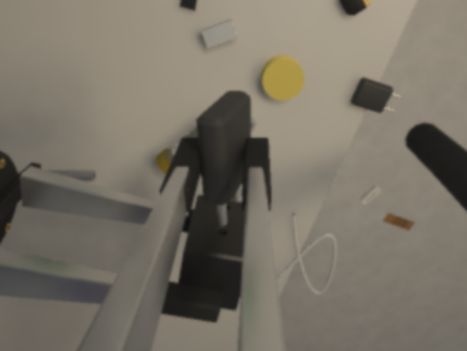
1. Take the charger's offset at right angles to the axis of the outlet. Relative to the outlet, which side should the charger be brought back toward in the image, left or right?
Left
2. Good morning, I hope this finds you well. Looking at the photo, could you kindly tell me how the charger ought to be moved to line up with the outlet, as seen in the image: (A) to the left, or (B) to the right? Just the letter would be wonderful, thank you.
A
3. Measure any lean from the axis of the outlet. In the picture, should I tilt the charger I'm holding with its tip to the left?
Yes
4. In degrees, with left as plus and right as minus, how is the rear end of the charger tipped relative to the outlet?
+12°
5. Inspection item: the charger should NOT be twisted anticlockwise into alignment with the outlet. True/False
False
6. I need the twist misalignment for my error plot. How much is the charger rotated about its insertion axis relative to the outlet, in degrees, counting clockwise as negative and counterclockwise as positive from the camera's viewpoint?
-18°
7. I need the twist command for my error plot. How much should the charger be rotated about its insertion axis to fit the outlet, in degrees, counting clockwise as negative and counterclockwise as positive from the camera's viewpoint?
18°
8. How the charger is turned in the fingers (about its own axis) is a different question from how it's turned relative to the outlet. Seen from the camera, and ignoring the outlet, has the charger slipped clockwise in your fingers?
Yes
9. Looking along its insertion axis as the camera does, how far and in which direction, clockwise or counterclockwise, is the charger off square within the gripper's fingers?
It's 18° clockwise off square in the fingers.
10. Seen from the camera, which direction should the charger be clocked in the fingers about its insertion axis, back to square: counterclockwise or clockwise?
counterclockwise
